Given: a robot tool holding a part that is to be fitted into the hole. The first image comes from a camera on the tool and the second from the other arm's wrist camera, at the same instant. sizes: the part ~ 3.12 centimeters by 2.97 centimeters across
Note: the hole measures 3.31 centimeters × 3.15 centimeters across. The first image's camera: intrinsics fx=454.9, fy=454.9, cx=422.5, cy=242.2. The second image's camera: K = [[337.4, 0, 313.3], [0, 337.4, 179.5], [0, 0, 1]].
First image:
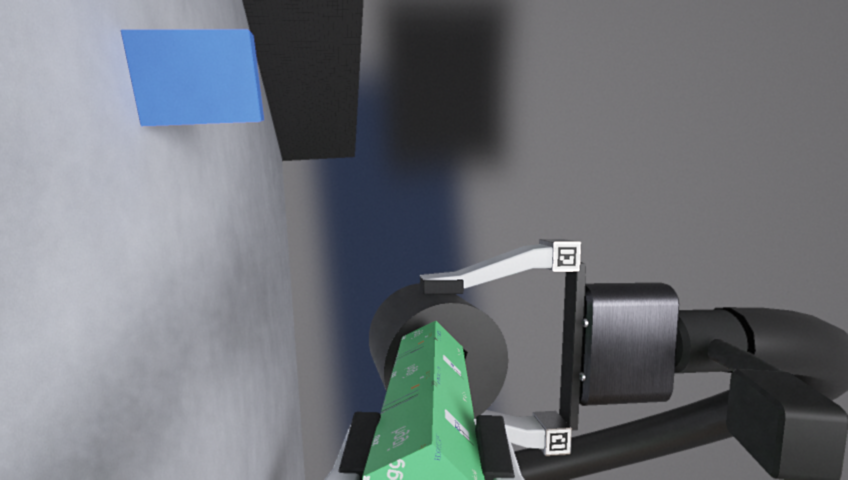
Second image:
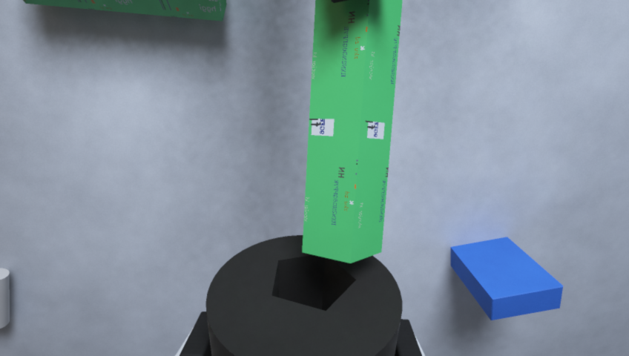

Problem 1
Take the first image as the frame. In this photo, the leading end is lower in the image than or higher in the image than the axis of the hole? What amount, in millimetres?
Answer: 11 mm higher
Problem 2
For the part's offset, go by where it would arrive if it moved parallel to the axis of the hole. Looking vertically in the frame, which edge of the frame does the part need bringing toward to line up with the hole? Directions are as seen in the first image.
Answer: The bottom edge
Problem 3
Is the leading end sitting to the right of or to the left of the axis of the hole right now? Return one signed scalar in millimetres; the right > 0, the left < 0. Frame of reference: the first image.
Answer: -7
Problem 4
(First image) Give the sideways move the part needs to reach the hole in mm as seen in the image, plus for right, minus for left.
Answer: +7 mm
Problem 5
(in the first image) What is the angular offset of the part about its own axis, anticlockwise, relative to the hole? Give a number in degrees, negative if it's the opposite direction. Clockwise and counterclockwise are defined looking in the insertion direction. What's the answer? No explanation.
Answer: -8
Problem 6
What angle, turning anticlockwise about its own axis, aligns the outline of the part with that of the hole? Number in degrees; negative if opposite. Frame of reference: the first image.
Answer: 8
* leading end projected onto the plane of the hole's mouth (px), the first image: (426, 345)
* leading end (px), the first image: (430, 351)
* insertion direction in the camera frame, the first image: [-0.25, -0.10, 0.96]
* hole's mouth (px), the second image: (311, 278)
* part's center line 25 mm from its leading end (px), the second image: (343, 185)
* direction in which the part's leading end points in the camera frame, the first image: [0.04, -0.08, 1.00]
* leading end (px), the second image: (339, 247)
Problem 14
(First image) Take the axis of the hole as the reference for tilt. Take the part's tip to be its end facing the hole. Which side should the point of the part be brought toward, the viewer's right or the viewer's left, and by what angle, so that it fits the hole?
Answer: The viewer's left, 17°
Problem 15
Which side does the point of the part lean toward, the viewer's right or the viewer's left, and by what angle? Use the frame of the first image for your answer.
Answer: The viewer's right, 17°
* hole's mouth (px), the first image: (439, 363)
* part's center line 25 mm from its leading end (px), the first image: (429, 368)
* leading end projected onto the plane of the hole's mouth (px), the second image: (338, 266)
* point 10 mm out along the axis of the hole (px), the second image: (312, 256)
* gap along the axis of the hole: 9 mm
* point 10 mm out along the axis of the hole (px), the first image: (444, 370)
